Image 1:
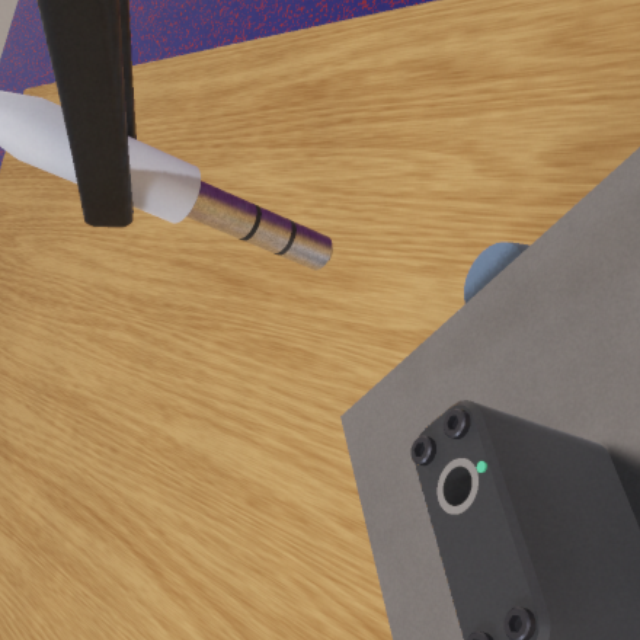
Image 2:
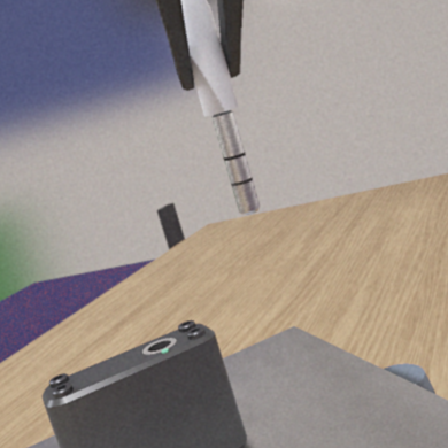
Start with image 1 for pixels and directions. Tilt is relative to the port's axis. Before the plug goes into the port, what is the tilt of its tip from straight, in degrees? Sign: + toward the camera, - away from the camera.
-2°

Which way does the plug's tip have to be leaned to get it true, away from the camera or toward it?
Toward

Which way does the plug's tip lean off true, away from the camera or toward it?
Away

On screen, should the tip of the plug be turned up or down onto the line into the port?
up

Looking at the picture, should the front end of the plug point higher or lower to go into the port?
higher

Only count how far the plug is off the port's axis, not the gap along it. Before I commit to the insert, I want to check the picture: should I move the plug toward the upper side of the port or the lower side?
Move it toward the lower side in the picture.

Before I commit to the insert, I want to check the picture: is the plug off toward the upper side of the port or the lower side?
It's off toward the upper side in the picture.

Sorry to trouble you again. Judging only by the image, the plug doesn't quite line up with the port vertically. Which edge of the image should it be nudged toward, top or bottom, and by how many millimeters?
Bottom, 30.9 mm

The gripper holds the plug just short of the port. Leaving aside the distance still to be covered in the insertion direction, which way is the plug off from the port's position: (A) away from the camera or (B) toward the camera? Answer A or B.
A

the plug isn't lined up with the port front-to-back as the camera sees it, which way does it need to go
forward, toward the camera

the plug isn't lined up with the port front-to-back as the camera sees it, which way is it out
back, away from the camera
